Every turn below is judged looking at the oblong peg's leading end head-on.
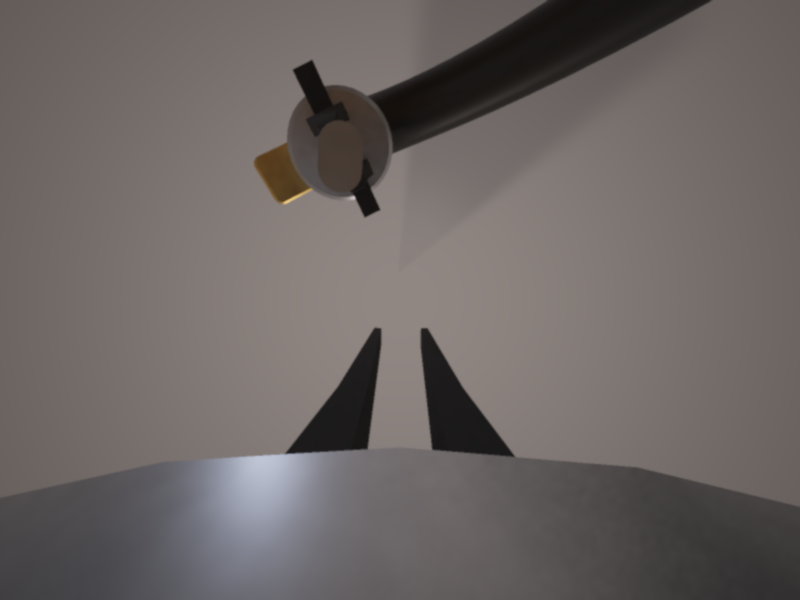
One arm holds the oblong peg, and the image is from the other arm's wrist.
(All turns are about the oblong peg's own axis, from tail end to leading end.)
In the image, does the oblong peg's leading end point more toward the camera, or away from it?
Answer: toward
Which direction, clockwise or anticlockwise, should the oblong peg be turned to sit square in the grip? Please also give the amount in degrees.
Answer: anticlockwise, 30°
